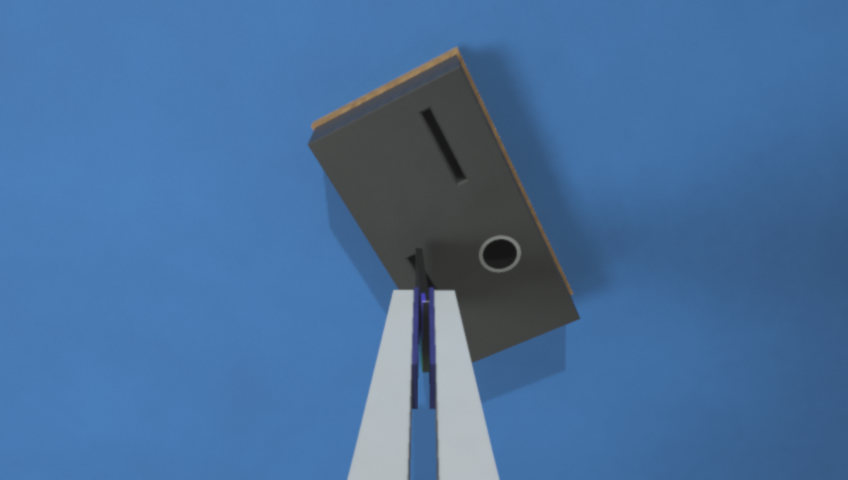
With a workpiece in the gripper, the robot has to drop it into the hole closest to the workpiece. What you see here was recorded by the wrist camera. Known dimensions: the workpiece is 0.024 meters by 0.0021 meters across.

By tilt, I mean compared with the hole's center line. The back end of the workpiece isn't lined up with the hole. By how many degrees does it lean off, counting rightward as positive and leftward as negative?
+3°

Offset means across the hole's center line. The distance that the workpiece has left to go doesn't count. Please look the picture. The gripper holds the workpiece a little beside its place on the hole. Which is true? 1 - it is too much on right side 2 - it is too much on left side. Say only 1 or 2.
2

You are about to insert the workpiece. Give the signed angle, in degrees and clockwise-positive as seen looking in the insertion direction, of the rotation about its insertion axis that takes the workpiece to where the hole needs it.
-27°

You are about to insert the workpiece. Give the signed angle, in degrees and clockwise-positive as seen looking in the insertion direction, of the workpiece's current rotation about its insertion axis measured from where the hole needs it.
+27°

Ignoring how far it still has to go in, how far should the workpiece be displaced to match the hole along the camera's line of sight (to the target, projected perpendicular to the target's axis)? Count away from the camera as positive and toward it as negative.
+5 mm

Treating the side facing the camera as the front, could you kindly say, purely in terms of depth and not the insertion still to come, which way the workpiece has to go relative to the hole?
Toward the back
